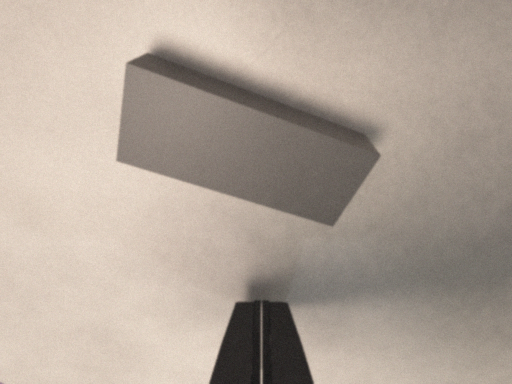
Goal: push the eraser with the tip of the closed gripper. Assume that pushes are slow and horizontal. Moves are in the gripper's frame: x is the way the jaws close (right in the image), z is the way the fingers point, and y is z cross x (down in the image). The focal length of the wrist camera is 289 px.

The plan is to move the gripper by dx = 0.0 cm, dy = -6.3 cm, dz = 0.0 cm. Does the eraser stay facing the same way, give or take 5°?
No.

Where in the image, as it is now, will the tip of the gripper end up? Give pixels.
(260, 139)

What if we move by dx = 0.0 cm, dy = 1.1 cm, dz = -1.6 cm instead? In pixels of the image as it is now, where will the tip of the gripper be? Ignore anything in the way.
(261, 379)

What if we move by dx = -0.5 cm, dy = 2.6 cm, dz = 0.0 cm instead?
(248, 351)

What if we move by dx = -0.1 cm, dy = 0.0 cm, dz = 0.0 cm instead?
(258, 310)

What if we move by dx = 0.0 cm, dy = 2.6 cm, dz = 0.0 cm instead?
(261, 350)

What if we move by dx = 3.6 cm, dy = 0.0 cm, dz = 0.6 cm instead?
(362, 297)
